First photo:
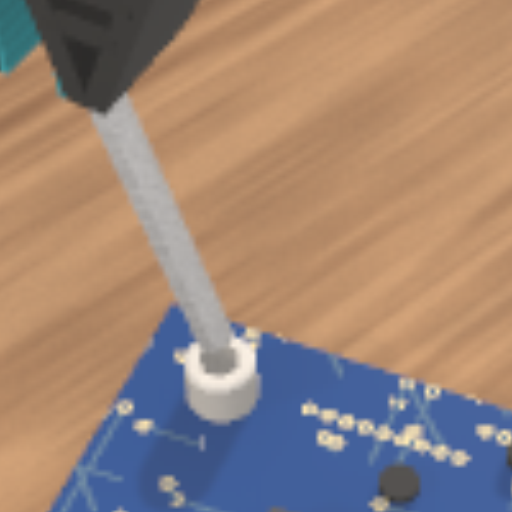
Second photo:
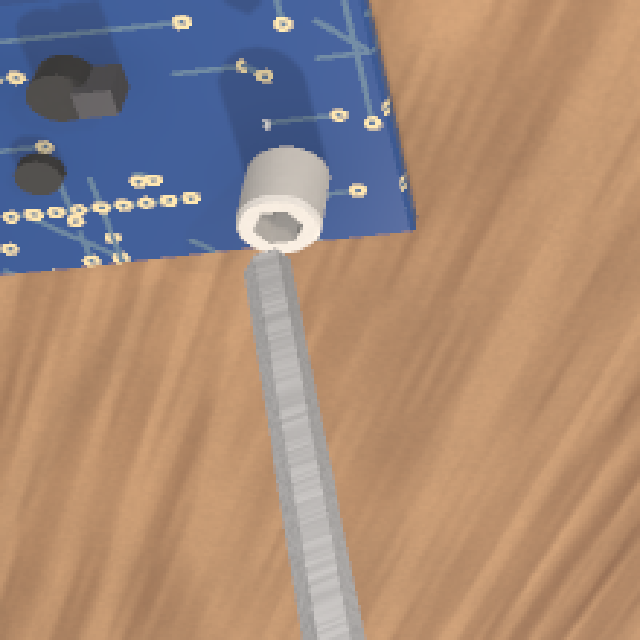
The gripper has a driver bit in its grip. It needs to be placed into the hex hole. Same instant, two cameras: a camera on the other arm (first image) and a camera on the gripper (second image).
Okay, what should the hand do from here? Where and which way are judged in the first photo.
Swing the driver bit's rear end 14 degrees to the right and 11 degrees nearer to the camera, pivoting on its tip. Roll it 7 degrees anticlockwise, as seen from its rear end. Then slide it straight in.

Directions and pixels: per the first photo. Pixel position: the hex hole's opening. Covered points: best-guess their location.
[219, 360]

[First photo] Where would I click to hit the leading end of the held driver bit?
[217, 341]

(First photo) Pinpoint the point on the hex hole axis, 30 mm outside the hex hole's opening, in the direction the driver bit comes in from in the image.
[198, 150]

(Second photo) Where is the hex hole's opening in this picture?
[277, 228]

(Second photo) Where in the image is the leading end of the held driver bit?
[266, 262]

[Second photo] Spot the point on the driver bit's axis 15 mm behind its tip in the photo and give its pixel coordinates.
[296, 431]

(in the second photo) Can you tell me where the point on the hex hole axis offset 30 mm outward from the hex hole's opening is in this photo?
[197, 623]

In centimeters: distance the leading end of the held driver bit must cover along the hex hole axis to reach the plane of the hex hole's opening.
0.38 cm

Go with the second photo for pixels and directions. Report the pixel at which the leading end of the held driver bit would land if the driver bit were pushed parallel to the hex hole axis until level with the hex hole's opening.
[274, 224]

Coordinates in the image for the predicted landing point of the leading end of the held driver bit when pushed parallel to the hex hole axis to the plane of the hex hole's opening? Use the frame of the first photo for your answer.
[219, 364]
